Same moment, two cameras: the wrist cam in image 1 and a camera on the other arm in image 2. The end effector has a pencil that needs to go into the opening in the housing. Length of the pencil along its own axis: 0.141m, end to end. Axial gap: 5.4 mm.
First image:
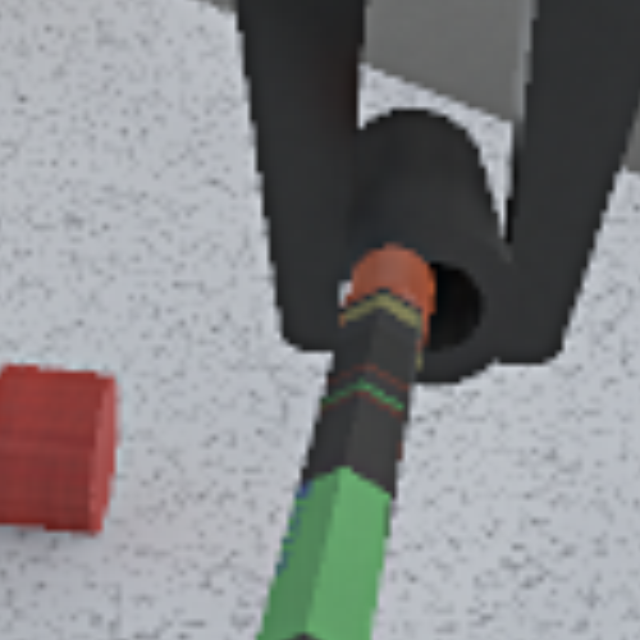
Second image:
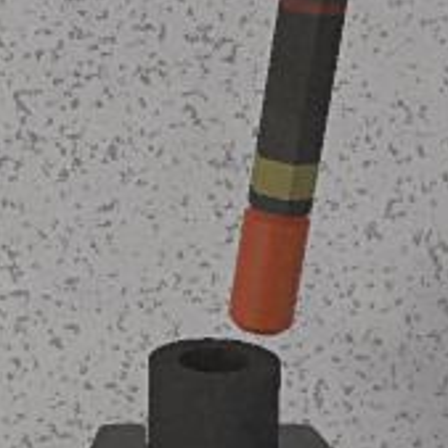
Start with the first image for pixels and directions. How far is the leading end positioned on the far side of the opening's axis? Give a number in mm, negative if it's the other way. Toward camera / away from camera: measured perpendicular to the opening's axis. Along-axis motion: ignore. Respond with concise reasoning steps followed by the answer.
The first image: leading end at (392, 284), opening at (436, 307)
The second image: leading end at (259, 326), opening at (214, 359)
Let g be the gap along the axis, d the offset away from the first image's camera, and s the offset to the right in the first image
s ≈ -3.4 mm
In the first image it looks -2.7 mm out along the axis: 0.35 g + 0.94 d + 0.02 s = -2.7
In the second image it looks 3.9 mm out along the axis: 0.94 g + 0.33 d - 0.12 s = 3.9
Solving: g = 5.4 mm, d = -4.8 mm
Answer: -4.8
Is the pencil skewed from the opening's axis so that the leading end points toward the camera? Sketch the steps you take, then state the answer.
Leading end at (392, 284)
50 mm back along its center line: (352, 467)
If it were straight, that would be at (431, 517)
The difference has a component of 60.3 px toward the camera
At about 12.76 px/mm, that's 60.3 / 12.76 = 4.7 mm
Its back end leans asin(4.7 / 50) = 5° that way, so its leading end points away from the camera
Answer: No
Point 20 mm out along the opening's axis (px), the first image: (452, 389)
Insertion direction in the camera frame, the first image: [0.07, -0.31, 0.95]
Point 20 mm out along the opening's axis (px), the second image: (217, 191)
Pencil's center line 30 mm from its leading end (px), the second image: (302, 64)
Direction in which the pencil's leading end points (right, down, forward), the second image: [-0.12, 0.96, 0.26]
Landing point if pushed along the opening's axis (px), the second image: (257, 371)
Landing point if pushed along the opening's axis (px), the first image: (389, 264)
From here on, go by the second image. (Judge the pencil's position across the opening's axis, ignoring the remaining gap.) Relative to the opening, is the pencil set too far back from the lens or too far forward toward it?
Too far forward toward the lens, 3.3 mm.
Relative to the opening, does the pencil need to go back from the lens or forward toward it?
Back from the lens, 3.3 mm.
